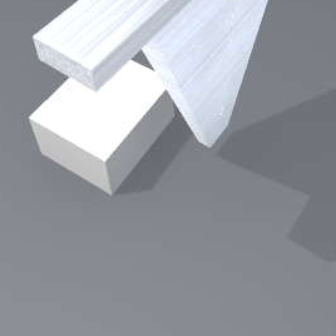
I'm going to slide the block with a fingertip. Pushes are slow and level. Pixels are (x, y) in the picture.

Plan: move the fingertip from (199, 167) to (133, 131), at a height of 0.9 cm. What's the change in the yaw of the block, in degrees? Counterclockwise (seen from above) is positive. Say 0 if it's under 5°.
0
